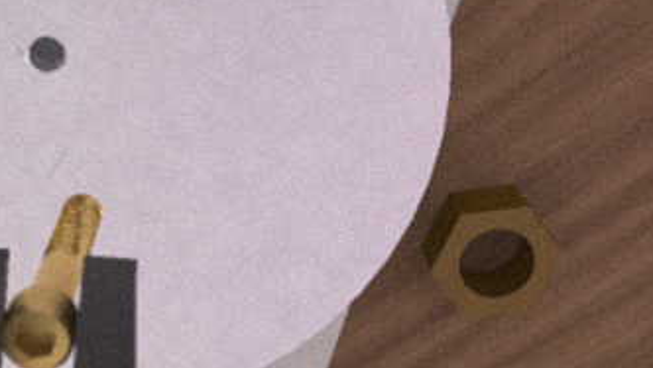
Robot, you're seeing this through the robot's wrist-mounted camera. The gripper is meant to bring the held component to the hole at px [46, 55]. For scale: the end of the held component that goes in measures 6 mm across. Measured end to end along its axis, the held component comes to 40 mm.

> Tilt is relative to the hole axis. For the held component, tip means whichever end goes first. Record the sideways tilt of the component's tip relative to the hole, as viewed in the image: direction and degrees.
Right, 6°
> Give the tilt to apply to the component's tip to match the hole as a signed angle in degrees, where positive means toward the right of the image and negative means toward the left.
-6°
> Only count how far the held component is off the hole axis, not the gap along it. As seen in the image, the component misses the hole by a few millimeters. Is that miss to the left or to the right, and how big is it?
To the right, 9.6 mm
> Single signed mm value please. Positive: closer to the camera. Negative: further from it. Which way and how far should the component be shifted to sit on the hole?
7.6
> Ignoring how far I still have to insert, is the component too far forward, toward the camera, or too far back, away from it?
It's too far back.
